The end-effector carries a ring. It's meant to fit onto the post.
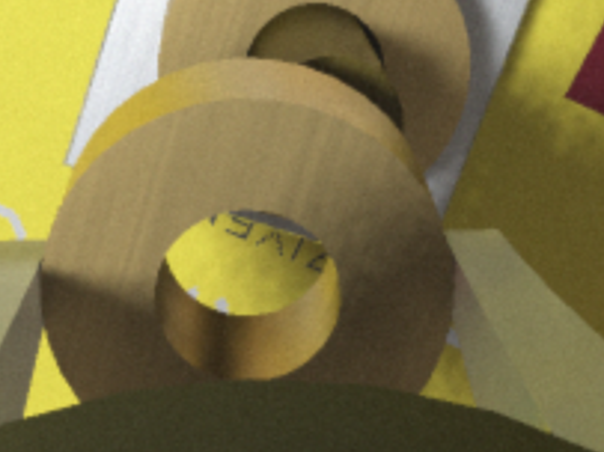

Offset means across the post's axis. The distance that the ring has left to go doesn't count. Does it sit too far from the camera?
Yes.

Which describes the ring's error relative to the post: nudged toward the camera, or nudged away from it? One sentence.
It's nudged away from the camera.

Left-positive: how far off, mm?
13.2 mm

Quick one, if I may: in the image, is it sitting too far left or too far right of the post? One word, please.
left

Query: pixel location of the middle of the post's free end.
(332, 125)

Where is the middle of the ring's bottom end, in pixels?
(247, 238)

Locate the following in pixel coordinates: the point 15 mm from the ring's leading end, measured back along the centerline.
(247, 288)

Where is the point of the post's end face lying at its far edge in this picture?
(345, 191)

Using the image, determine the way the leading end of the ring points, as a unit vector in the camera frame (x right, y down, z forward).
[-0.01, -0.29, 0.96]

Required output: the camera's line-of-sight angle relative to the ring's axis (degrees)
22°

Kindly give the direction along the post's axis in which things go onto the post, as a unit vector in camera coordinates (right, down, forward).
[-0.05, -0.27, 0.96]

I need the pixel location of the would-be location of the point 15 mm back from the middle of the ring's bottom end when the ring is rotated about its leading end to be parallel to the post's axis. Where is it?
(251, 285)

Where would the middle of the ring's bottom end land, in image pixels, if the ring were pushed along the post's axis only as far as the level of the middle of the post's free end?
(245, 216)

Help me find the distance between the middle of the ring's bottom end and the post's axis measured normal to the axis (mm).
16.3 mm
